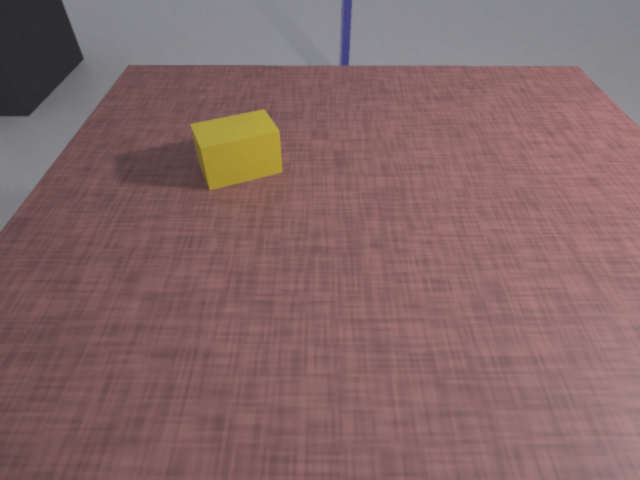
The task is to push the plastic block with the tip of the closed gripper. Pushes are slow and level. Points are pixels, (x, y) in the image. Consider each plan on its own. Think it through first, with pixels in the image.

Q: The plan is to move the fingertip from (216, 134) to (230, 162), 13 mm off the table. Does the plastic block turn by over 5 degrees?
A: Center of mass: (237, 148)
Looking along the push, its line passes 10 mm right of the center of mass.
Pushing on the right turns it counterclockwise.
Answer: Yes

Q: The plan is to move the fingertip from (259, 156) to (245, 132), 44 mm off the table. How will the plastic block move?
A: Center of mass: (237, 148)
Looking along the push, its line passes 10 mm right of the center of mass.
Pushing on the right turns it counterclockwise.
Answer: It slides, and turns counterclockwise by about 30° (seen from above).

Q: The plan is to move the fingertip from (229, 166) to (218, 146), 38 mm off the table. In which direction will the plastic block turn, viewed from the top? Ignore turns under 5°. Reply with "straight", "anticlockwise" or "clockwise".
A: Center of mass: (237, 148)
Looking along the push, its line passes 21 mm left of the center of mass.
Pushing on the left turns it clockwise.
Answer: clockwise
